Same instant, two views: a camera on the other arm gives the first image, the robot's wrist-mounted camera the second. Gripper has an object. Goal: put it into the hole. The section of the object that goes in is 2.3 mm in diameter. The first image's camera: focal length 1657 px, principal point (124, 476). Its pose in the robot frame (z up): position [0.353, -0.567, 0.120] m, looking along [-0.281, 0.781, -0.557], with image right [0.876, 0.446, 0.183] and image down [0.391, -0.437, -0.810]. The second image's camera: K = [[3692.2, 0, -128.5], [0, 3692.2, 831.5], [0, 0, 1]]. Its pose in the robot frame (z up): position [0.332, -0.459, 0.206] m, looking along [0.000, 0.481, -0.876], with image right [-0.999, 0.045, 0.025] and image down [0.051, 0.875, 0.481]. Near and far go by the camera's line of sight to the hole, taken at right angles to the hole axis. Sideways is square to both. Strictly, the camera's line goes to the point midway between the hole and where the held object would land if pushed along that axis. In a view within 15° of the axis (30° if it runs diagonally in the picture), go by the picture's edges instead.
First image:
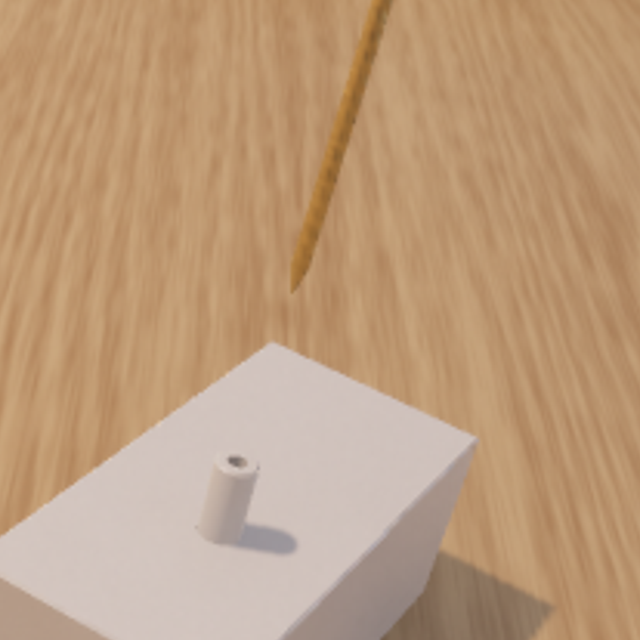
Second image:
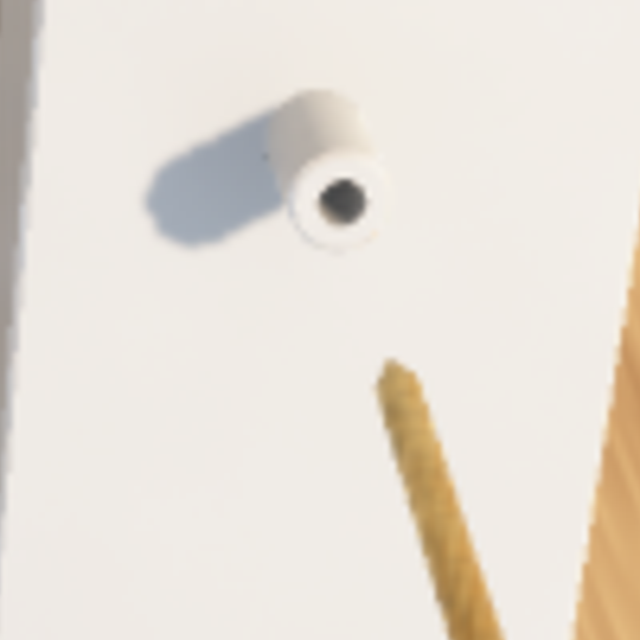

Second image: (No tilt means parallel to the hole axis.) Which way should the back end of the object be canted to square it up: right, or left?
It should be canted right.

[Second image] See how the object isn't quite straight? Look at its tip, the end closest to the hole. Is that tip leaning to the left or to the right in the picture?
Right

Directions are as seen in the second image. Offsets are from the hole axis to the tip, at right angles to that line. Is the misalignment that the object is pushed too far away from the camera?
No

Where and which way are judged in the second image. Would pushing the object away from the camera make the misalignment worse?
No

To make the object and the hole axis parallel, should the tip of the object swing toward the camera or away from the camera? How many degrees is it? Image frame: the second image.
0°
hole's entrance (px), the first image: (238, 461)
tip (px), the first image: (291, 292)
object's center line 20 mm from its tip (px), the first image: (337, 144)
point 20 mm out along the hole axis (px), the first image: (272, 333)
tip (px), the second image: (389, 361)
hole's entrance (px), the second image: (342, 203)
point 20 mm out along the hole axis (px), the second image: (393, 328)
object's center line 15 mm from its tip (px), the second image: (427, 482)
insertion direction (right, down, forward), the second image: [-0.02, -0.48, 0.88]
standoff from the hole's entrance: 26.7 mm
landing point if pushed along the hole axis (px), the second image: (321, 191)
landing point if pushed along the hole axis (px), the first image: (243, 467)

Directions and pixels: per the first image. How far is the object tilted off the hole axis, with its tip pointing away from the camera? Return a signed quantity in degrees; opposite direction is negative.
-1

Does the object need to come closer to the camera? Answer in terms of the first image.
No.

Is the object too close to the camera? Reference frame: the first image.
Yes.
